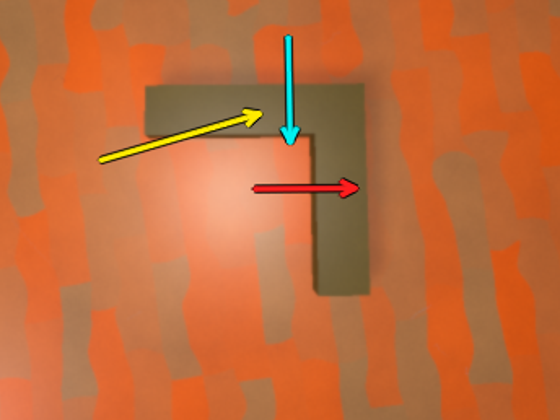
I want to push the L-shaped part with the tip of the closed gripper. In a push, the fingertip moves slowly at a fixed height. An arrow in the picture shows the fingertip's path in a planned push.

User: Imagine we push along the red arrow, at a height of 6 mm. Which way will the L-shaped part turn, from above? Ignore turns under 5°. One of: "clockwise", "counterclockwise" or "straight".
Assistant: counterclockwise
